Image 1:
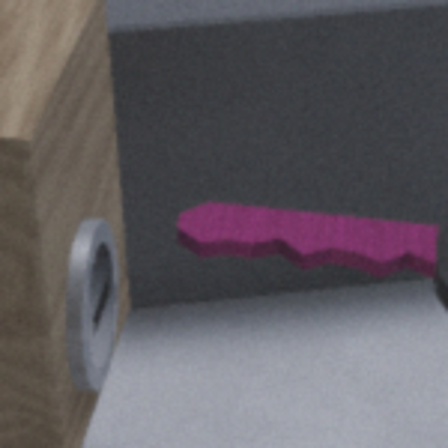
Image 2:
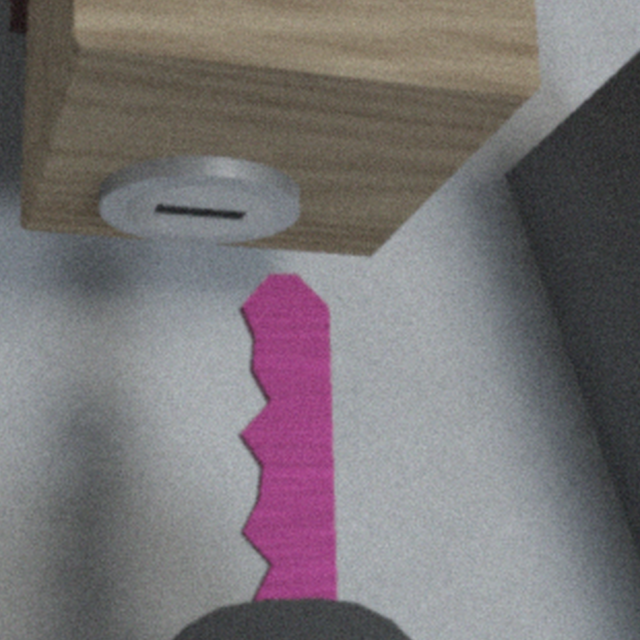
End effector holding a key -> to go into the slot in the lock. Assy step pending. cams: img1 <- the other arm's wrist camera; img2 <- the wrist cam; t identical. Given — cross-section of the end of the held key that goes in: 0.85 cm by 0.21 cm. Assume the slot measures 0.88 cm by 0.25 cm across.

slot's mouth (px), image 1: (101, 305)
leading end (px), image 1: (178, 227)
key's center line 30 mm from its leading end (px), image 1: (438, 255)
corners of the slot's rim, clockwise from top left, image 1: (107, 276), (109, 294), (94, 336), (92, 318)
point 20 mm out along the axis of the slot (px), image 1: (273, 316)
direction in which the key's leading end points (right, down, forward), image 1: [-0.99, -0.10, 0.00]
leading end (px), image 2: (281, 276)
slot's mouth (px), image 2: (200, 212)
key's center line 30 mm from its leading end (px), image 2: (288, 603)
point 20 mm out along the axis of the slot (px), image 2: (199, 412)
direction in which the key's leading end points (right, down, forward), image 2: [-0.03, -0.98, 0.19]
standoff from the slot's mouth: 8.3 mm
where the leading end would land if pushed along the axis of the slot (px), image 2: (280, 192)
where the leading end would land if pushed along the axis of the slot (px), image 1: (106, 223)

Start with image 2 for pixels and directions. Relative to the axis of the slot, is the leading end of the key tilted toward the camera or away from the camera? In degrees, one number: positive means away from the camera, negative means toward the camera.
-4

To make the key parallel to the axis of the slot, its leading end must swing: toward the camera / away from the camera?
away

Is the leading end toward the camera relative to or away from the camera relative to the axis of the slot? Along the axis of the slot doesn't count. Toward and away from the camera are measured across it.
toward

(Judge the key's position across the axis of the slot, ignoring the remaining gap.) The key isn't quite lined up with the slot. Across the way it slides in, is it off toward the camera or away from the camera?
toward

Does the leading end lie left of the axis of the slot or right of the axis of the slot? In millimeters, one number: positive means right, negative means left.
7.7

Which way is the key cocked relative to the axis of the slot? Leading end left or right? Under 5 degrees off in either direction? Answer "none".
none

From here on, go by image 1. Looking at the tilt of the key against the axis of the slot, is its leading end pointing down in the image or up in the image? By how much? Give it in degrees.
up, 3 degrees
